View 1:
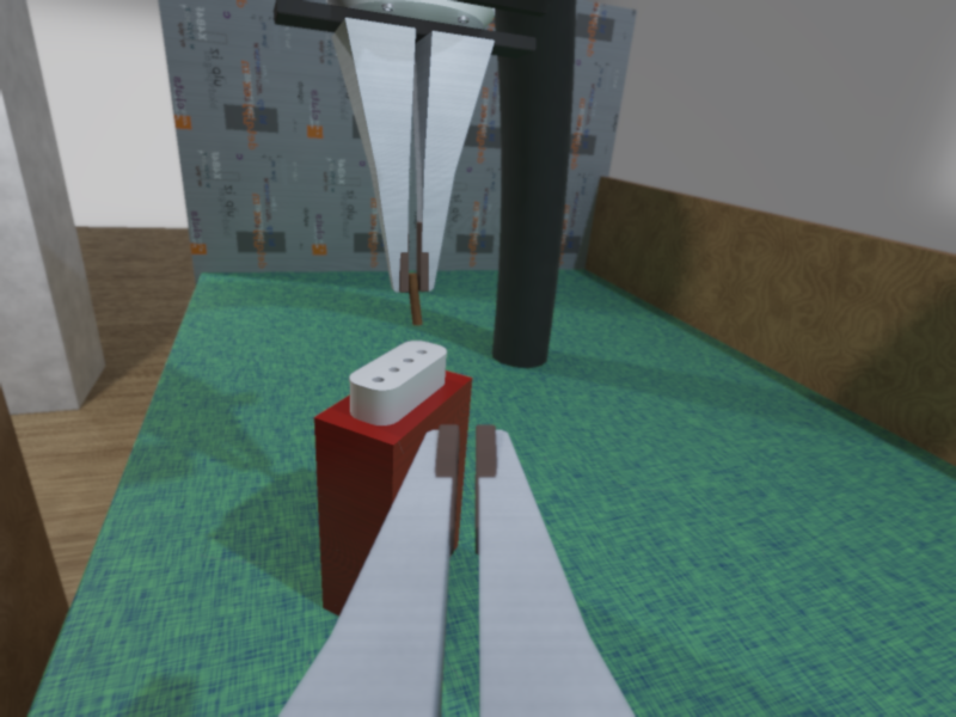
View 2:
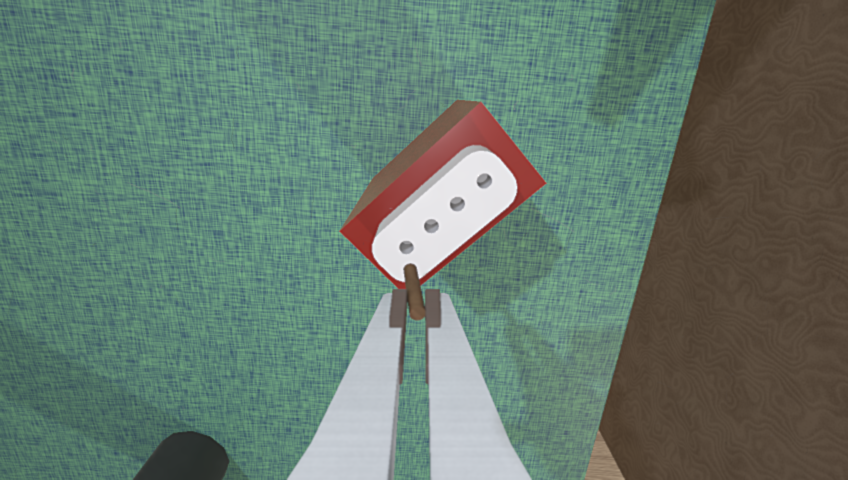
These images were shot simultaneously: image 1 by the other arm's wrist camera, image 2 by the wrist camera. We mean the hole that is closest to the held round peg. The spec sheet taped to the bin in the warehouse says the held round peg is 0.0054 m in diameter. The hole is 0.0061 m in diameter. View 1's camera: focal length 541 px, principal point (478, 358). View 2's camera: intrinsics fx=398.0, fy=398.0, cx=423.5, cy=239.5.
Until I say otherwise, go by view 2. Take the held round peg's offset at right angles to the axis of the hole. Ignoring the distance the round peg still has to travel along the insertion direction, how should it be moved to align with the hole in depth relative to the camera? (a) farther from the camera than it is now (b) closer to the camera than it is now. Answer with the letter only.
b
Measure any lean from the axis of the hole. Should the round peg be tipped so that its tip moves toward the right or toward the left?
Its tip should move toward the right.
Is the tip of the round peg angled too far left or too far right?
Too far left
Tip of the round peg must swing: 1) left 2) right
2
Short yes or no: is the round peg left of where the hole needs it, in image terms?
No
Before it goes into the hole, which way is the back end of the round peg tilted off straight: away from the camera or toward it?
The back end is tilted 6° away from the camera.
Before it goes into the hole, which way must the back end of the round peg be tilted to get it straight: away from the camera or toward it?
The back end must be tilted 6° toward the camera.
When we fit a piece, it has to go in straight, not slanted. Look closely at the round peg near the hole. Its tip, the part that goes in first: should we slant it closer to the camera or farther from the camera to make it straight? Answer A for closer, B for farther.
B
